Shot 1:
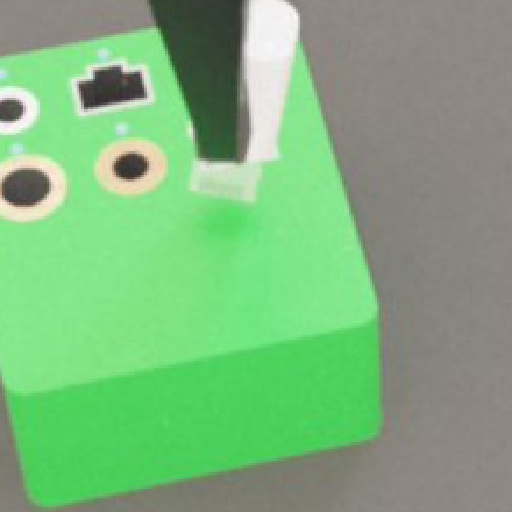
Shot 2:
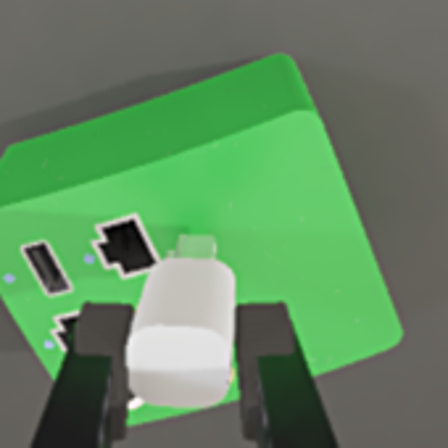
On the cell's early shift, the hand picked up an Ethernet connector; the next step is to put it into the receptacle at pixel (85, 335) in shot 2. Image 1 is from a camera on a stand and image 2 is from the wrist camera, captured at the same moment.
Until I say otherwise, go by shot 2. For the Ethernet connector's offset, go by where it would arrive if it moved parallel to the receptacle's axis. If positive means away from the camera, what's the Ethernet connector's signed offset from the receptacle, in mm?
-27.4 mm
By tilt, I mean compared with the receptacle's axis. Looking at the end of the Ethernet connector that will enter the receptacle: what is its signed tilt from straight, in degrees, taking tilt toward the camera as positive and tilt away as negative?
-9°
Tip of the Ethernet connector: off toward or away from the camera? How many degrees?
Away, 9°
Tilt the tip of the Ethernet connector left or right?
Left
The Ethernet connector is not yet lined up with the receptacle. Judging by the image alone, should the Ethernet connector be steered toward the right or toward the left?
Toward the left
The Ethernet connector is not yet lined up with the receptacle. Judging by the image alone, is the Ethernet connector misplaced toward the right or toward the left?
Toward the right
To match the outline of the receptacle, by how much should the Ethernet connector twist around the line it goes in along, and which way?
Anticlockwise, 22°.
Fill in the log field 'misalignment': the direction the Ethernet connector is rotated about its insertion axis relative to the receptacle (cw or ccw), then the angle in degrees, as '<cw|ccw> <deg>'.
cw 22
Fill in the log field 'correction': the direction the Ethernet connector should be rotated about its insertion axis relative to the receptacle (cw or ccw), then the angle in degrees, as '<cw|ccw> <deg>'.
ccw 22
